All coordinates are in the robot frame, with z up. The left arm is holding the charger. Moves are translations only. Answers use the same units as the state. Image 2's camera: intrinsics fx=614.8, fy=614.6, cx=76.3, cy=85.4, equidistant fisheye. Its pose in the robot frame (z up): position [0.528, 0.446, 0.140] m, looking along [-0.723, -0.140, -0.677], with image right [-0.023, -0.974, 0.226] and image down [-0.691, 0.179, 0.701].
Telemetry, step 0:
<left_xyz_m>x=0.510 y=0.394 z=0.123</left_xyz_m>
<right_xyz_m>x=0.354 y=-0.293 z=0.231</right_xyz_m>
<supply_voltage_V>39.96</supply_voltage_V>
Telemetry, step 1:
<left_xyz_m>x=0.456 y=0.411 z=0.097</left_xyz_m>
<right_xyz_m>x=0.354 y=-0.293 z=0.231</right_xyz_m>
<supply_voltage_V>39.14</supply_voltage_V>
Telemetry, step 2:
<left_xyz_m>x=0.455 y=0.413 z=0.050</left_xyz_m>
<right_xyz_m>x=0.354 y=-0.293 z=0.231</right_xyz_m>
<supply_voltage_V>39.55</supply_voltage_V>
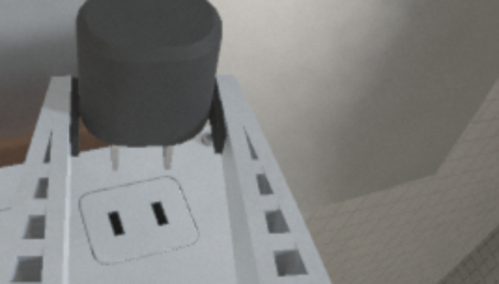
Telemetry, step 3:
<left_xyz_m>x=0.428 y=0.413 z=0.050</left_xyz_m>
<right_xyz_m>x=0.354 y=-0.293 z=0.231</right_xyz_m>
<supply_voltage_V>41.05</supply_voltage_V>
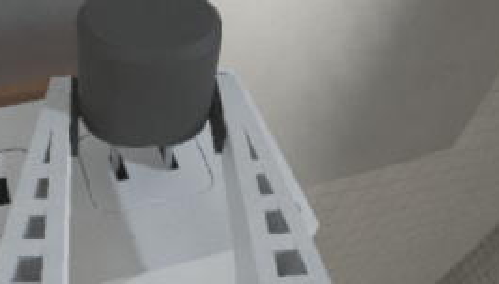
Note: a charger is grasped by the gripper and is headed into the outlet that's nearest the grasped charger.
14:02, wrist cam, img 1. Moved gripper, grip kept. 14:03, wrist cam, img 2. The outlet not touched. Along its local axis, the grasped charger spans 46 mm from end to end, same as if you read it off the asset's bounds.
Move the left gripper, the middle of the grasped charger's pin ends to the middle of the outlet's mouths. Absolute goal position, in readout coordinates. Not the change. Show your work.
Now at x=0.428 y=0.413 z=0.050
Move by x=0.000 y=-0.001 z=0.000
x: 0.428 + 0.000 = 0.428
y: 0.413 - 0.001 = 0.412
z: 0.050 + 0.000 = 0.050
=> x=0.428 y=0.412 z=0.050

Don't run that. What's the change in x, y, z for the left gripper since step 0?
x=-0.082 y=0.019 z=-0.073
